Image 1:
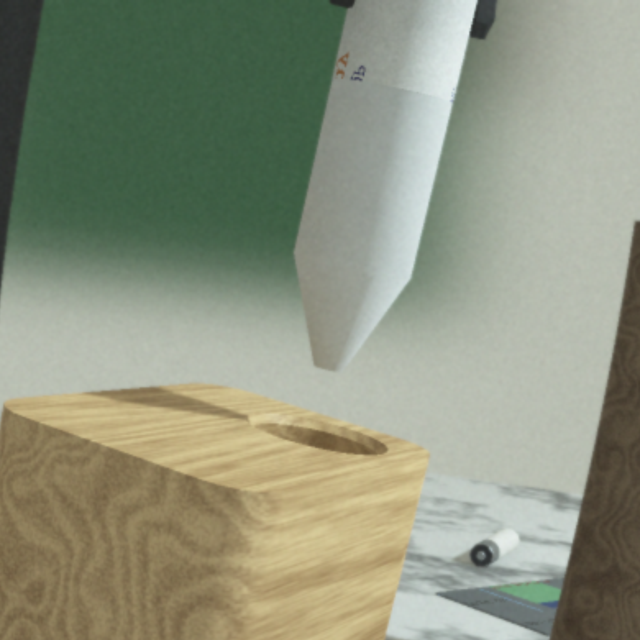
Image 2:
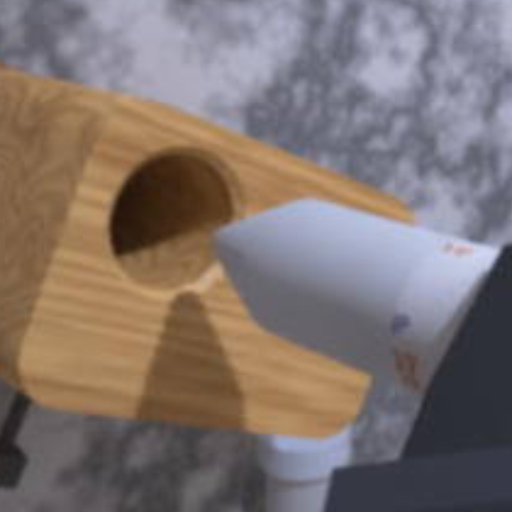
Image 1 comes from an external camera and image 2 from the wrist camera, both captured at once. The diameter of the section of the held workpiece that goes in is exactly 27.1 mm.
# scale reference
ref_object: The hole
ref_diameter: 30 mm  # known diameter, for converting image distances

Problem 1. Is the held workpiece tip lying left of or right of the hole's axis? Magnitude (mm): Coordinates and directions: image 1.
0.8 mm left
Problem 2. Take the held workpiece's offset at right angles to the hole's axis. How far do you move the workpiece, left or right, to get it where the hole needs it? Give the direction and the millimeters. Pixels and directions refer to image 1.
0.8 mm right
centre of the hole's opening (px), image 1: (316, 433)
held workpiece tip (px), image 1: (328, 368)
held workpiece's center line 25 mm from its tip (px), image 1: (352, 262)
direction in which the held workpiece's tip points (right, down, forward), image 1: [-0.20, 0.96, 0.18]
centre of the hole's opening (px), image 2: (179, 224)
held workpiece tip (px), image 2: (225, 242)
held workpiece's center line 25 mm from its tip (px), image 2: (303, 269)
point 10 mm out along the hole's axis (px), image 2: (206, 233)
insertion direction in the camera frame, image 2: [-0.76, -0.19, 0.62]
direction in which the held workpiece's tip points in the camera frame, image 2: [-0.76, -0.19, 0.62]
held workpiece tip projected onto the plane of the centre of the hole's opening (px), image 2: (182, 227)
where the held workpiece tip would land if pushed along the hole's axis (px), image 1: (313, 433)
